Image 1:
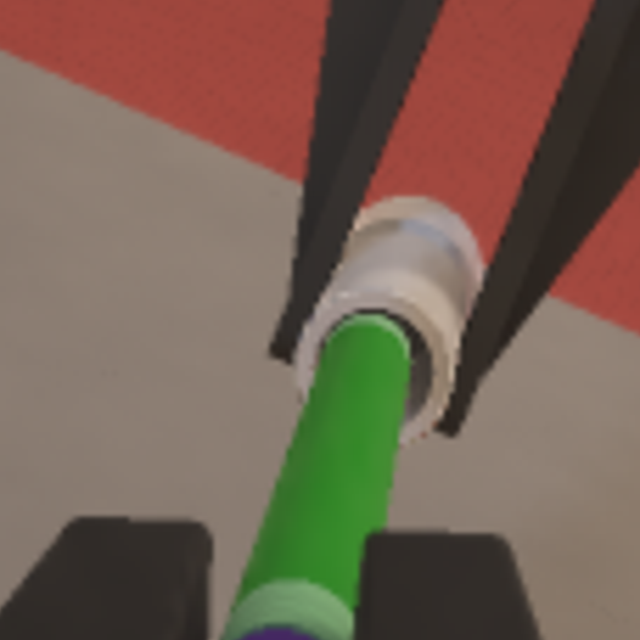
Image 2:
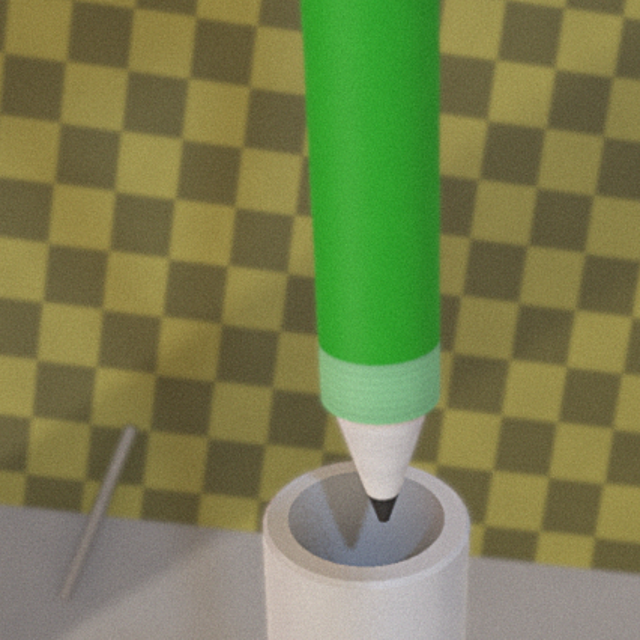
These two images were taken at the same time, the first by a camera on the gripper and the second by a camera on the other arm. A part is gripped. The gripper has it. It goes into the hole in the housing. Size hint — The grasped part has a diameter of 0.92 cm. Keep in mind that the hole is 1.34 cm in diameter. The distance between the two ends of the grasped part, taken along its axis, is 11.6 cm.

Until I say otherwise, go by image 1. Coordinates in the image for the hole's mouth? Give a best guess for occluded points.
(373, 370)
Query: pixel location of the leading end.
(373, 335)
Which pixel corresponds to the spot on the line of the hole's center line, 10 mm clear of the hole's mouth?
(365, 391)
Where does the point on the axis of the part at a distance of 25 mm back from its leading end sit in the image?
(359, 389)
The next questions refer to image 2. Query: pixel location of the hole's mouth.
(366, 515)
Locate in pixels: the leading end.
(383, 519)
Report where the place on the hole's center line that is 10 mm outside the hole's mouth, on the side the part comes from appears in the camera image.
(365, 413)
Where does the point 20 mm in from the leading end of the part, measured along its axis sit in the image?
(377, 292)
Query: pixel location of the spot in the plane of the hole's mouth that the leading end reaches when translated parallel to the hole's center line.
(383, 545)
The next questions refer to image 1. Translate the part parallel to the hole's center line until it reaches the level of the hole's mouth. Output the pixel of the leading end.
(375, 331)
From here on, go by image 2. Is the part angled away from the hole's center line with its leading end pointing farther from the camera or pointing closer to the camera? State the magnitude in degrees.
0.2° farther
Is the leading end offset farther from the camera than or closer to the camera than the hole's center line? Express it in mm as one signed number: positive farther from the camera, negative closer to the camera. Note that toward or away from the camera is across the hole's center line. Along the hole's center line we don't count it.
-4
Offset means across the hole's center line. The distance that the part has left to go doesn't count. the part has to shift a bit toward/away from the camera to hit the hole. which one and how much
away, 4 mm
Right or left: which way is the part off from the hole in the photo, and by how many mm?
Right, 1 mm
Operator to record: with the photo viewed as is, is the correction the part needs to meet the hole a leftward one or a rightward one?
Leftward
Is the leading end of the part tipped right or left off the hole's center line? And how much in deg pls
1.4° right
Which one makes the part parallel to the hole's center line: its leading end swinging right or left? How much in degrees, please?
1.4° left
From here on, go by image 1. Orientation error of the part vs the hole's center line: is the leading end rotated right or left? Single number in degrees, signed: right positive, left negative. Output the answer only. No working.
-1.4
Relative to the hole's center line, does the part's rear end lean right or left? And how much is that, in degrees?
1.4° right
